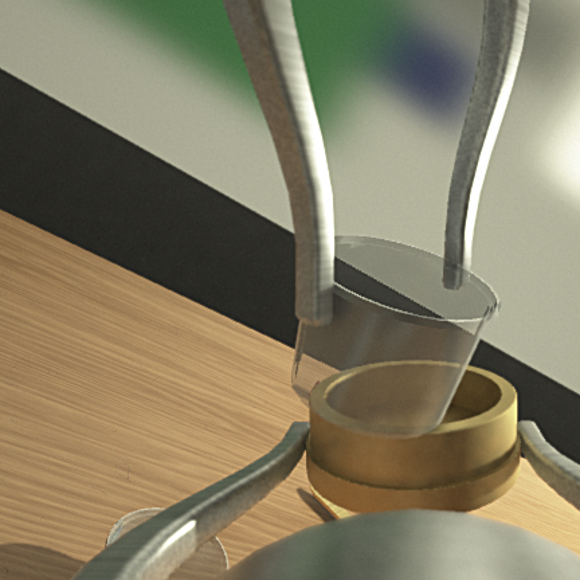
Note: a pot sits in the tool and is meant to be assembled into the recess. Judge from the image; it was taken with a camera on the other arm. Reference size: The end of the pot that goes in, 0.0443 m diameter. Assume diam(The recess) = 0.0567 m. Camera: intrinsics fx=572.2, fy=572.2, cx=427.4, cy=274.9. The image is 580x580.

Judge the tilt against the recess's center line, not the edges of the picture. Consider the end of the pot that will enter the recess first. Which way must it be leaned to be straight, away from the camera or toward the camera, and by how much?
Toward the camera, 12°
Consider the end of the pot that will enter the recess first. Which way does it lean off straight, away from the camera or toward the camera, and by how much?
Away from the camera, 12°
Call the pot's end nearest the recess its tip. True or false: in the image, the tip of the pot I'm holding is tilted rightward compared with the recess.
False
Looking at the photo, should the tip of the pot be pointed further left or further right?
It should be pointed further right.
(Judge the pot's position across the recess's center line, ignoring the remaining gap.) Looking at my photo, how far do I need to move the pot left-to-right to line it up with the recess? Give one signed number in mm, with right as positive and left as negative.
+13 mm
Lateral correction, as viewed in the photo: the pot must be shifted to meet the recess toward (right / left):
Right
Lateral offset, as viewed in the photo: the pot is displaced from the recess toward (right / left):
Left
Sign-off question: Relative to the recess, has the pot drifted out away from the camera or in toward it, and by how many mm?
In toward the camera, 22 mm
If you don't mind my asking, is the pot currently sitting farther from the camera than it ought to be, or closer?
closer
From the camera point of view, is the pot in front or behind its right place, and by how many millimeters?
In front, 22 mm
